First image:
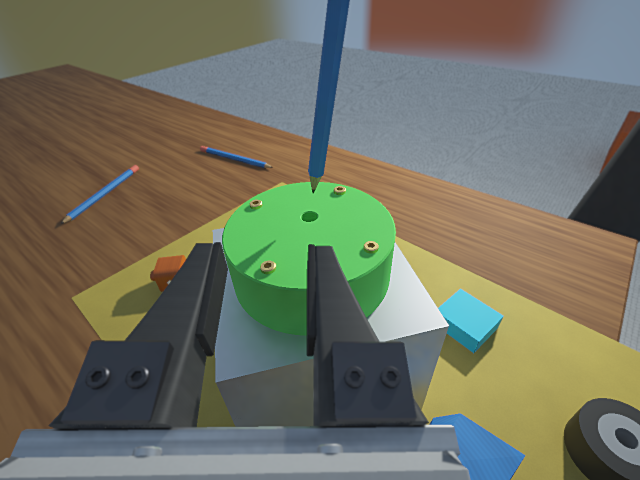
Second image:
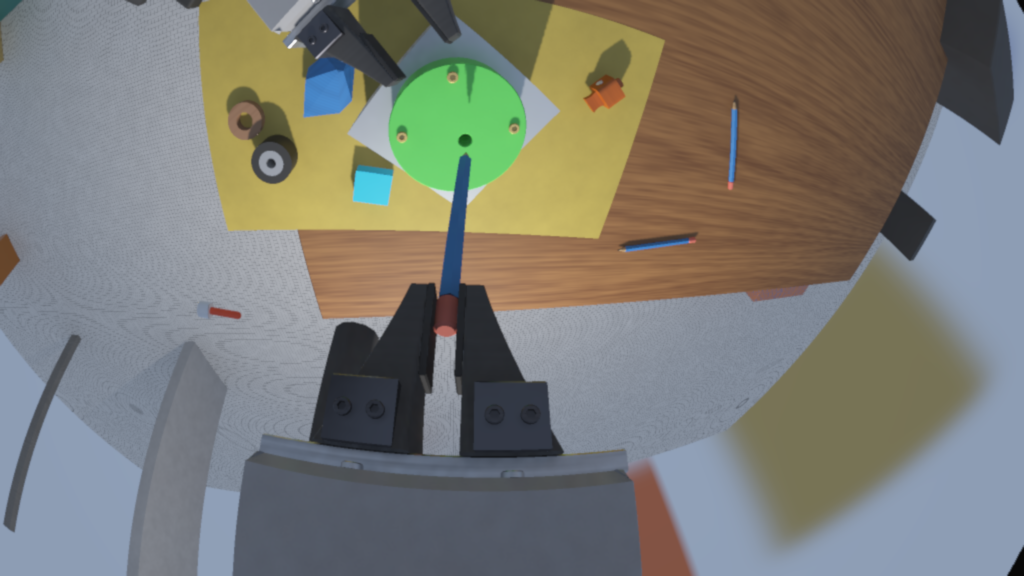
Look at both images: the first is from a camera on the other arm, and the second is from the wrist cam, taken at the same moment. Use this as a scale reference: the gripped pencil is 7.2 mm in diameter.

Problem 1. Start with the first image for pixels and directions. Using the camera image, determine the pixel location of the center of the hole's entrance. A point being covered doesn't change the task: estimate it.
(309, 216)

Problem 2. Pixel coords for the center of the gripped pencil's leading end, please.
(313, 192)

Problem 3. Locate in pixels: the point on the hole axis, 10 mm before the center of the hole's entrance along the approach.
(308, 198)

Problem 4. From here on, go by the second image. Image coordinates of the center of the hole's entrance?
(465, 140)

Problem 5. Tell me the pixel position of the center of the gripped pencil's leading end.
(466, 152)

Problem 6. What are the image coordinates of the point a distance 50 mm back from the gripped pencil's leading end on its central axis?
(459, 199)

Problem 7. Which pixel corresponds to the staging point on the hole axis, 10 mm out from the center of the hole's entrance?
(467, 146)

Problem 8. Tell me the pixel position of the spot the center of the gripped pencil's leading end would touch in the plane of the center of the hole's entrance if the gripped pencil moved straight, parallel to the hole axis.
(464, 145)

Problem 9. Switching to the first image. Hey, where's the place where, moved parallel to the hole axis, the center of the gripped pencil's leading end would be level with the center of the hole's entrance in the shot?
(314, 213)

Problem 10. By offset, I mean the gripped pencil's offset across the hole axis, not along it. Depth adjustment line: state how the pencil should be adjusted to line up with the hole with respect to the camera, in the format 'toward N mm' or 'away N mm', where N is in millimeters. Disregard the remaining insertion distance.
toward 2 mm

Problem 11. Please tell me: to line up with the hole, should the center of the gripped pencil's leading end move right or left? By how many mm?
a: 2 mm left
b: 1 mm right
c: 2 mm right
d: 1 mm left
a

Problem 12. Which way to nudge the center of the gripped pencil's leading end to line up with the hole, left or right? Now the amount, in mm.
left, 2 mm

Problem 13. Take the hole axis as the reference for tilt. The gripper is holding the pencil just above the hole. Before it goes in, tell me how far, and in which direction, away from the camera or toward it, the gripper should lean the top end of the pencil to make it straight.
3 degrees, away from the camera

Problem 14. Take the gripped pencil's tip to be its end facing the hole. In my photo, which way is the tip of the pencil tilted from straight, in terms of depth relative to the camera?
Away from the camera

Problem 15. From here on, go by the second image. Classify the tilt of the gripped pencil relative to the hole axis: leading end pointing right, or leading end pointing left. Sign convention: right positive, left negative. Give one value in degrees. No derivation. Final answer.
9

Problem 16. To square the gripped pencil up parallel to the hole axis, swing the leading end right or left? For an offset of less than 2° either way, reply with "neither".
left
